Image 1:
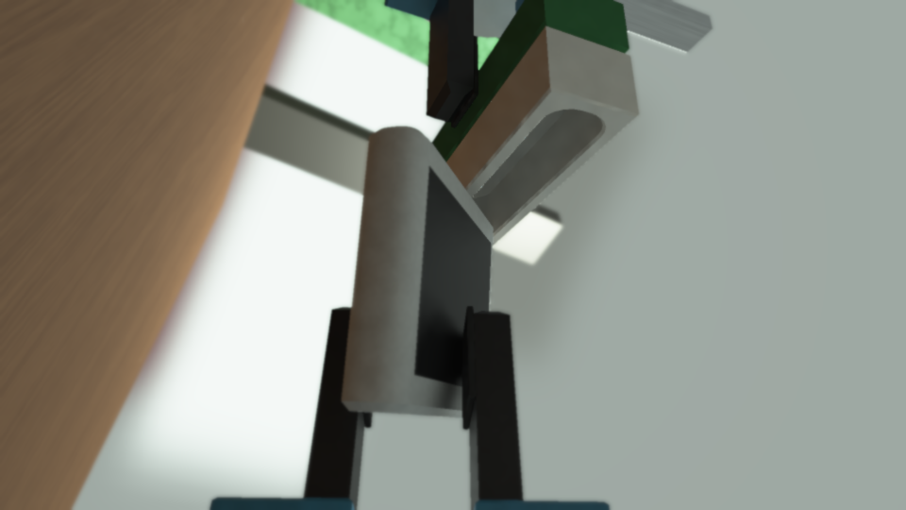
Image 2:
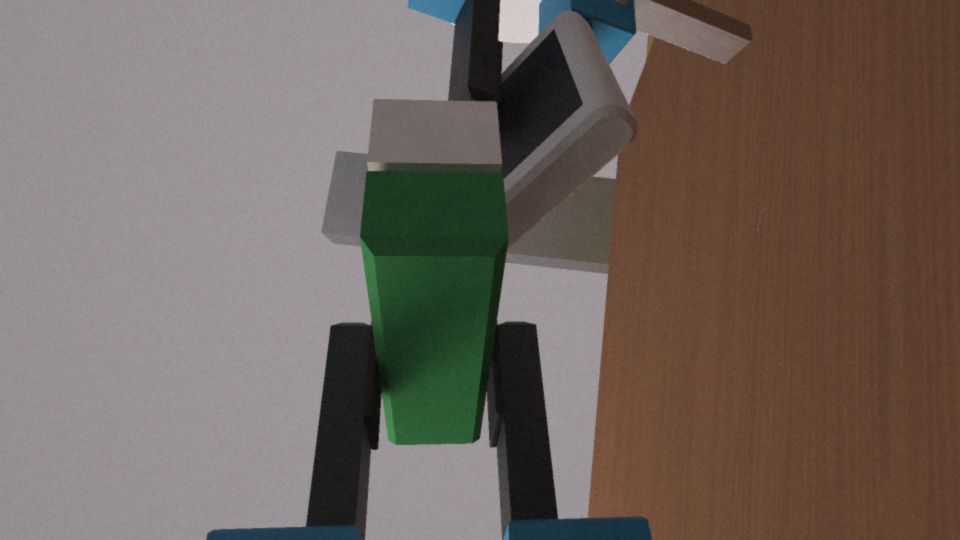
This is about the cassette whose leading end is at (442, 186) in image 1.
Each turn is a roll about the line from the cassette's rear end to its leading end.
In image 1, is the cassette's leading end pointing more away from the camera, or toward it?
Away

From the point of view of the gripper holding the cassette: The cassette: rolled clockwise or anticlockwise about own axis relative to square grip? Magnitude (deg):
20° anticlockwise
